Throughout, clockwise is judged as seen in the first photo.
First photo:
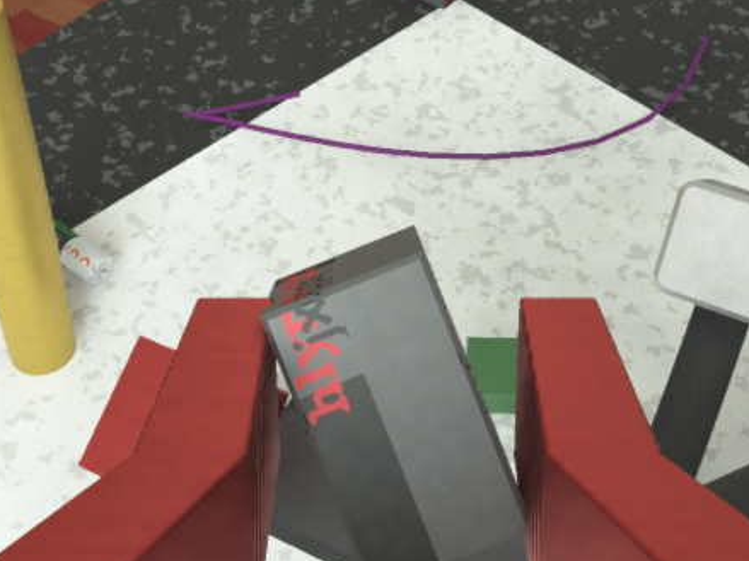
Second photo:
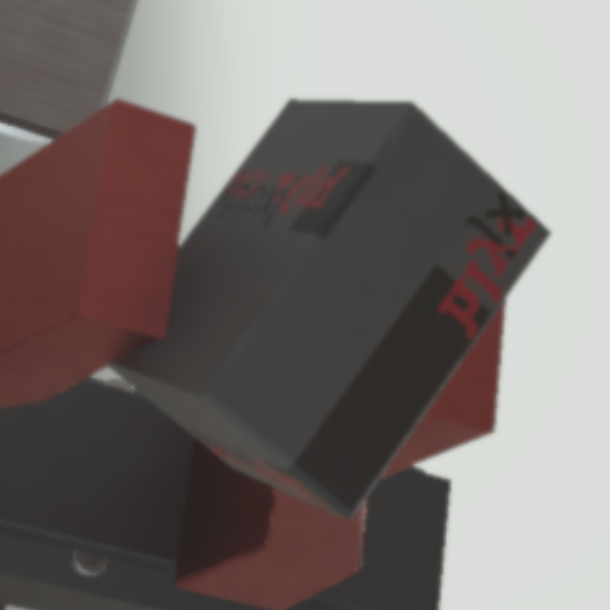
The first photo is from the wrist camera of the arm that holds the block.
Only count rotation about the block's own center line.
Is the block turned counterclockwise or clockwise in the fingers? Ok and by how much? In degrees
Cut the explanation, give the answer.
22 degrees counterclockwise
